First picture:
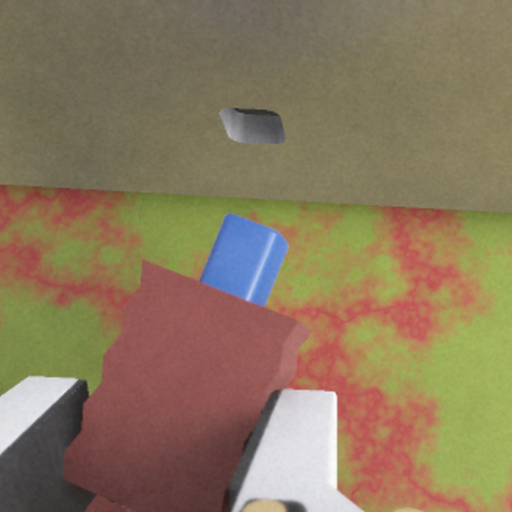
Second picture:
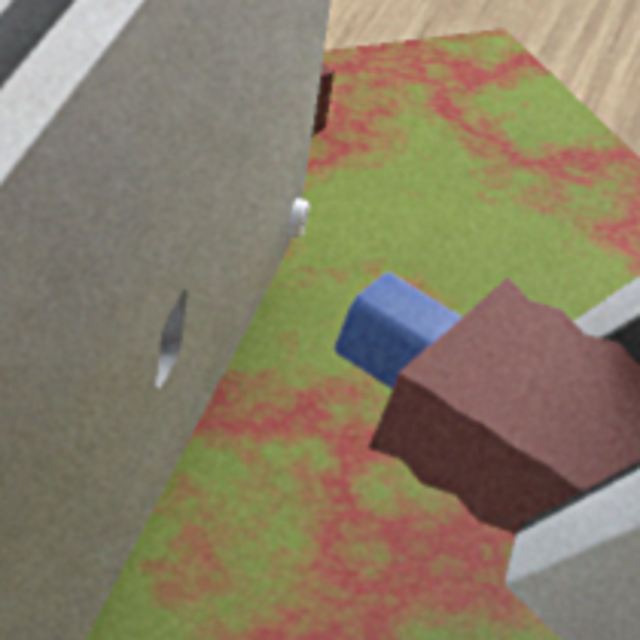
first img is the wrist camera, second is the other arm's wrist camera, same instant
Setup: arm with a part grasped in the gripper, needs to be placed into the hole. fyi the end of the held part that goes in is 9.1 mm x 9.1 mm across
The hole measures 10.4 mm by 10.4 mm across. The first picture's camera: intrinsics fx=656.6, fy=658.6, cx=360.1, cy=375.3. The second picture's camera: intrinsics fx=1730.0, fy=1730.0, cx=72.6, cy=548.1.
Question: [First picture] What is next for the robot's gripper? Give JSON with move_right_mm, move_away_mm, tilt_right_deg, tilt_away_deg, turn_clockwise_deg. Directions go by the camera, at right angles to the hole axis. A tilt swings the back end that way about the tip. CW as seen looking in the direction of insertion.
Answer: {"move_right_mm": -2.7, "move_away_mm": 8.0, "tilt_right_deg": 15, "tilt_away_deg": -14, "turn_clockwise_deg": 1}
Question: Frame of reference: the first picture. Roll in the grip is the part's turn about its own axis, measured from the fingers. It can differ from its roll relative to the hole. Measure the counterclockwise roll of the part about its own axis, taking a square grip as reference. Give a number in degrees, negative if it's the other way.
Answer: 1
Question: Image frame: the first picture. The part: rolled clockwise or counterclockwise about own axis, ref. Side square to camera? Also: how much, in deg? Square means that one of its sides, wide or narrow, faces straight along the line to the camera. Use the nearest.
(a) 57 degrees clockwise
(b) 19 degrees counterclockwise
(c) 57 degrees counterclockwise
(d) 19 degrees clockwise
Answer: b
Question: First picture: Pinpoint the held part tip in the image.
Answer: (258, 228)
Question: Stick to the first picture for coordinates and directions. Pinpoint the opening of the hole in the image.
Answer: (253, 127)
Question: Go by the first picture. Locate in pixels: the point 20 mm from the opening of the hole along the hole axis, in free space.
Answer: (240, 235)
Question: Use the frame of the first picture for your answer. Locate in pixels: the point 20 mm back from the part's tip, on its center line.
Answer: (210, 349)
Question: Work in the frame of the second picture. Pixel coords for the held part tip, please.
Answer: (360, 312)
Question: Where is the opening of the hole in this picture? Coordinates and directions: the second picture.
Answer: (172, 338)
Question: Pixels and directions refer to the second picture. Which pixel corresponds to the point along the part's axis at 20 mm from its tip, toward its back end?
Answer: (500, 400)
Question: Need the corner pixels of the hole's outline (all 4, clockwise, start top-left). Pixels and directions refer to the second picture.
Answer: (188, 281), (181, 349), (156, 395), (161, 326)
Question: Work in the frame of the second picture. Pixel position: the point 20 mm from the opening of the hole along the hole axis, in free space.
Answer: (328, 377)
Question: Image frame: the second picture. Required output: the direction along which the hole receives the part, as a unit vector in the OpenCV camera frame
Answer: [-0.94, -0.26, 0.23]
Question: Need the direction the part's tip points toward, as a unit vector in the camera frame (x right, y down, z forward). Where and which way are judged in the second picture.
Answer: [-0.76, -0.56, 0.32]
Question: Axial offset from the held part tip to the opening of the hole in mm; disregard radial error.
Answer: 21.8 mm
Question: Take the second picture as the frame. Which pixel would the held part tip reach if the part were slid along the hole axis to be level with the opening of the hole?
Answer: (188, 271)
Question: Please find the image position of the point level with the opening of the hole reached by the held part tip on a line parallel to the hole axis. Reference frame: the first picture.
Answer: (273, 102)
